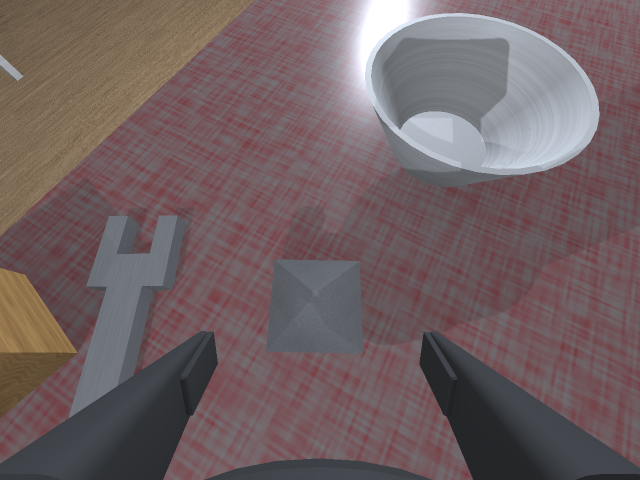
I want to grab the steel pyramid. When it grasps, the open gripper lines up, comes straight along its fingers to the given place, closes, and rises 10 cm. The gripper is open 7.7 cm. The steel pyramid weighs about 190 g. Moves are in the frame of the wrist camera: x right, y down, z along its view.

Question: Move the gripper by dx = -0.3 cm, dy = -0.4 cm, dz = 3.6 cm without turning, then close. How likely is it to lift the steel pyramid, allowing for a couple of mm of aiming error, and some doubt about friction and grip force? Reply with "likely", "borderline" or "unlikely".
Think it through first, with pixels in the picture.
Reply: Open fingertips: (237, 311) and (388, 311)
Their height above the table: 1.5 cm
Way in: clear.
The fingers overlap it by 0.5 cm from their tips.
They meet a corner or a slope.
That's too steep for friction to hold.
Answer: unlikely

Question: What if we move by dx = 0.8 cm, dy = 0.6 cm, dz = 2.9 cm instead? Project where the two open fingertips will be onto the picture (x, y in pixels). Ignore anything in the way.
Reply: (256, 336) and (416, 336)

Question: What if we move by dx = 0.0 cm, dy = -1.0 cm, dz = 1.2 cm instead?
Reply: (227, 311) and (410, 311)

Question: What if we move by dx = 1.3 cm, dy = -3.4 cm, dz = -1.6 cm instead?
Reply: (237, 261) and (479, 261)

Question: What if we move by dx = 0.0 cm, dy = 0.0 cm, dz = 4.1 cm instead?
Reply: (246, 316) and (392, 316)

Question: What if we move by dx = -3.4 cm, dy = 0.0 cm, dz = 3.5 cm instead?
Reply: (175, 319) and (327, 320)

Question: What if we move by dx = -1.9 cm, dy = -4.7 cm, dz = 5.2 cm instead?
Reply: (217, 228) and (353, 228)
